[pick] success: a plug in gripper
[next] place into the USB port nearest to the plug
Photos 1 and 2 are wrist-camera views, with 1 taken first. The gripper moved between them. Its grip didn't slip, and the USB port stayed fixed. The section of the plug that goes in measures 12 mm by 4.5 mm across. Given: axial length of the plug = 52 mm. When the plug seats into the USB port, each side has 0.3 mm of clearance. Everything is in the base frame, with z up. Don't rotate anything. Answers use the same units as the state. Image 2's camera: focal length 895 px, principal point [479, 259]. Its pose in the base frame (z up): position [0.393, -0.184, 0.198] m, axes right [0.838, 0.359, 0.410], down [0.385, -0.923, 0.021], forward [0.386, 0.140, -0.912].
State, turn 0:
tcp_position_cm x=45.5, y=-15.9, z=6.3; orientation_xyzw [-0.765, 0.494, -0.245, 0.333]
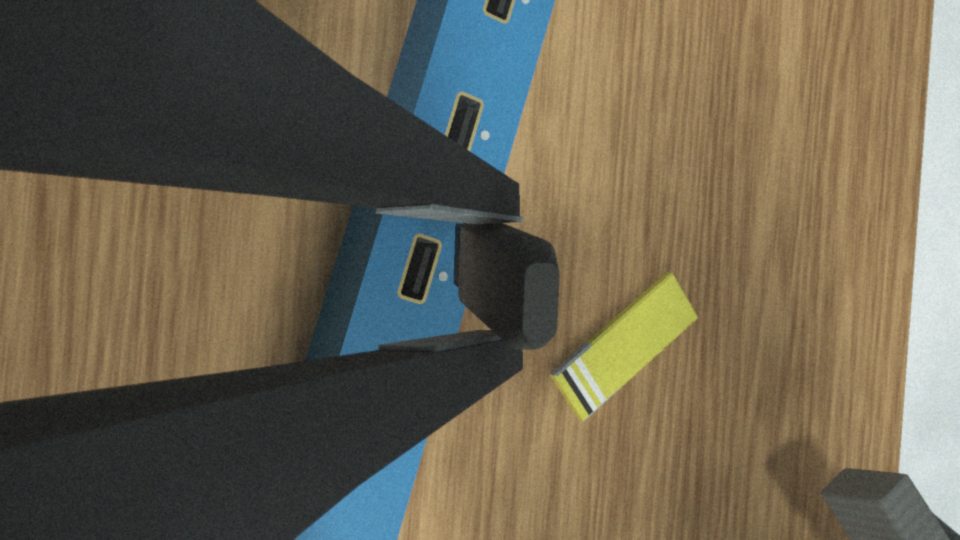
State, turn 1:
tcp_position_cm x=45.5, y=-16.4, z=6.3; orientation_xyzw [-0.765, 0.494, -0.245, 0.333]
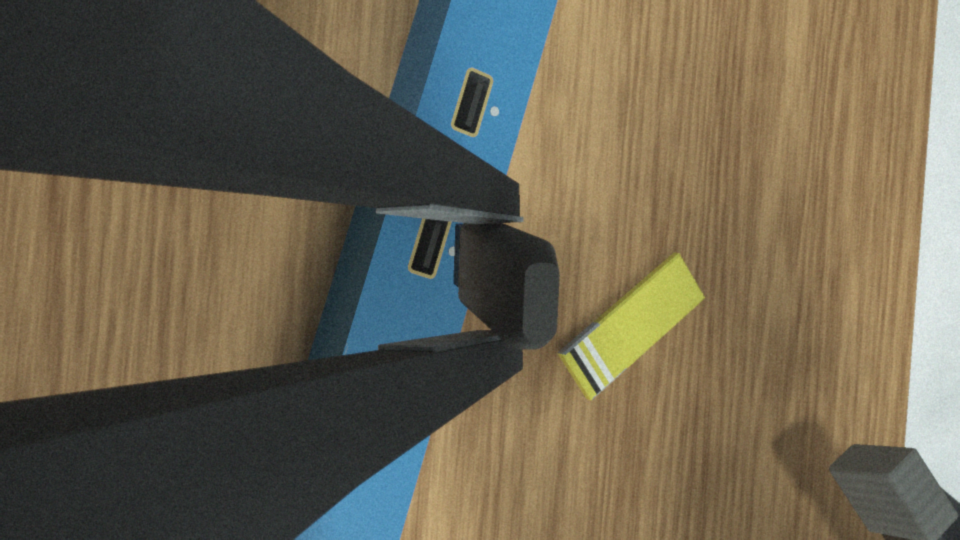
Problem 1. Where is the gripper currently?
x=45.5, y=-16.4, z=6.3
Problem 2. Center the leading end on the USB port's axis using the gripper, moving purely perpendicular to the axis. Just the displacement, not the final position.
x=-0.3, y=0.1, z=0.0
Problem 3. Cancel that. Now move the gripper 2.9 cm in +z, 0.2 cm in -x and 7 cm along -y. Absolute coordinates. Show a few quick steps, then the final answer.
Now at x=45.5, y=-16.4, z=6.3
Move by x=-0.2, y=-7.0, z=2.9
x: 45.5 - 0.2 = 45.3
y: -16.4 - 7.0 = -23.4
z: 6.3 + 2.9 = 9.2
Final answer: x=45.3, y=-23.4, z=9.2
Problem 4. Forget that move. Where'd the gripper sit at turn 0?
x=45.5, y=-15.9, z=6.3
